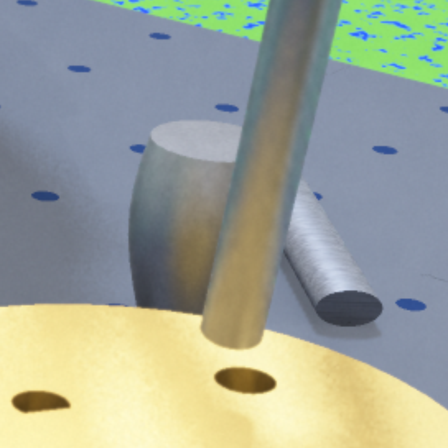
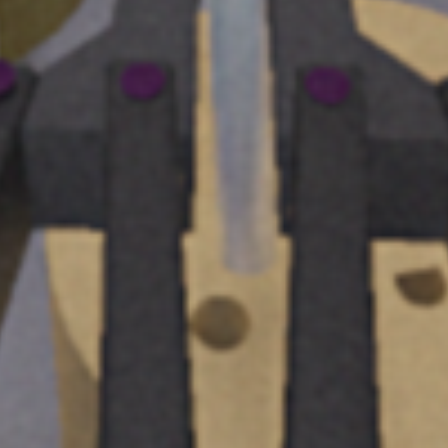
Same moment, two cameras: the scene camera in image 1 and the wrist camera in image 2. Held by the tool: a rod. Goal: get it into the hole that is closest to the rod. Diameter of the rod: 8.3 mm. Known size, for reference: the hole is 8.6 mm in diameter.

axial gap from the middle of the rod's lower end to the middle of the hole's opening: 9 mm
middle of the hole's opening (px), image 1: (245, 380)
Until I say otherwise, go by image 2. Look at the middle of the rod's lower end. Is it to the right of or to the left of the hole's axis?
right
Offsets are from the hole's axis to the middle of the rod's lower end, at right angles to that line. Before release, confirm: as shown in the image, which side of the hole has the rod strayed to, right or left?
Right
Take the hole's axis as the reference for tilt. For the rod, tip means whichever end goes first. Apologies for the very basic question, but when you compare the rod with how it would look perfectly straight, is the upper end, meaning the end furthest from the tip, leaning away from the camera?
Yes
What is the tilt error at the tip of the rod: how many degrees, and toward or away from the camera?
10° toward the camera
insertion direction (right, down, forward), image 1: [-0.09, 0.86, 0.51]
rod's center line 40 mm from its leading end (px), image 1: (294, 51)
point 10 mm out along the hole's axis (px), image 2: (219, 268)
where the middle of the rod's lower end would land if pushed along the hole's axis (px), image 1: (223, 391)
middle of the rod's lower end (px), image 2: (247, 253)
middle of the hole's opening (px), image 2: (220, 322)
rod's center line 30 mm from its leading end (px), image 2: (239, 56)
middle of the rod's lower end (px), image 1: (231, 331)
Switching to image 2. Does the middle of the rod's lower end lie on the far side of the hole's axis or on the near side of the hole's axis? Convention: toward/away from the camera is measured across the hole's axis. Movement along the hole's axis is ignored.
far side
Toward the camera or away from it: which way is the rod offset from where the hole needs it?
Away
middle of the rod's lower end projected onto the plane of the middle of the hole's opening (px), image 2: (248, 300)
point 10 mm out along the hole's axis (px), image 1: (255, 311)
